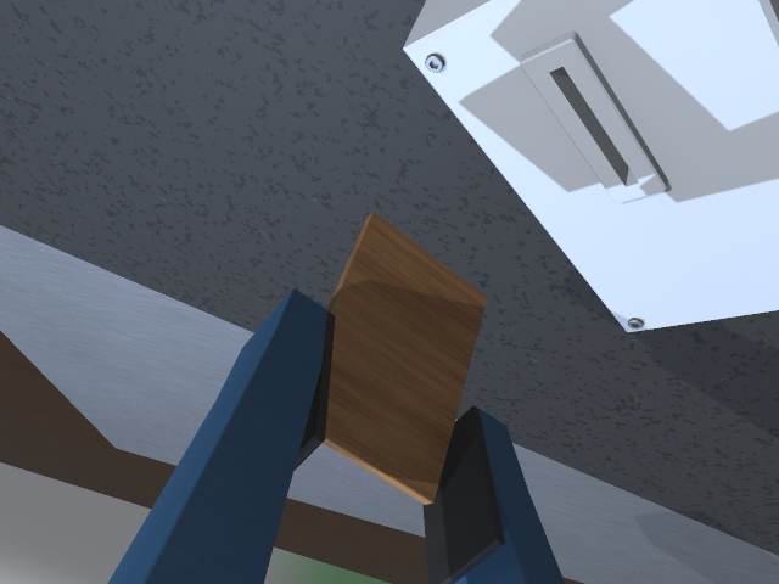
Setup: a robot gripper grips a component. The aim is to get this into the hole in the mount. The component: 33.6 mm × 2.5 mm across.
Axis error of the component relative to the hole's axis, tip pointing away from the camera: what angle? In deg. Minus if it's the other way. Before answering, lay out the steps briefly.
Tip at (429, 257)
50 mm back along its center line: (361, 455)
If it were straight, that would be at (355, 461)
The difference has a component of 7.4 px closer to the camera
At about 1.96 px/mm, that's 7.4 / 1.96 = 3.8 mm
Its tail end leans asin(3.8 / 50) = 4° that way, so its tip points farther from the camera
Final answer: 4
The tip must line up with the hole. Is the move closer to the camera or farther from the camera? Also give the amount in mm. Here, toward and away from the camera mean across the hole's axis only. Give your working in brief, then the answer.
Tip at (429, 257), hole at (596, 130)
Gap along the axis ≈ 26.4 mm
Pushed straight in, it lands at (459, 175)
Its miss has a component of 78.2 px farther from the camera
Scale that way ≈ 3.27 px/mm
Offset = 78.2 / 3.27 = 23.9 mm
Final answer: 23.9 mm closer
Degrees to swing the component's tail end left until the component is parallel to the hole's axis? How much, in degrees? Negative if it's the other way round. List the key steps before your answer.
Tip at (429, 257)
50 mm back along its center line: (361, 455)
If it were straight, that would be at (355, 461)
The difference has a component of 5.8 px right
At about 5.43 px/mm, that's 5.8 / 5.43 = 1.1 mm
Its tail end leans asin(1.1 / 50) = 1° that way, so its tip points left
Final answer: 1
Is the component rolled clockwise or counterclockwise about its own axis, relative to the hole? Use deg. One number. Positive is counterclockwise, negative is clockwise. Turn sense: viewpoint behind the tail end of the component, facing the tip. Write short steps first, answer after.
Across its tip, its midline runs from (370, 213) to (484, 298)
Matched to the hole, that would run from (383, 205) to (470, 303)
So it's rolled about 14° counterclockwise
Final answer: 14
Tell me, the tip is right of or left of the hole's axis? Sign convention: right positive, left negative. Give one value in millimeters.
-26.6
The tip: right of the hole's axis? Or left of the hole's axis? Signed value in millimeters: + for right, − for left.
-26.6
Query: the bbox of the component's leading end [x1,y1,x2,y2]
[367, 210, 487, 300]
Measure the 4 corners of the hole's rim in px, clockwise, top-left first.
(549, 72), (563, 66), (639, 183), (625, 186)
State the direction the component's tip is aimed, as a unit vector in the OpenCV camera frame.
[0.28, -0.75, 0.61]
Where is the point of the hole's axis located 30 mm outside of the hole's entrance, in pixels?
(572, 236)
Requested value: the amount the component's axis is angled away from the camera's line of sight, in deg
49
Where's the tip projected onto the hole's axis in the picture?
(575, 222)
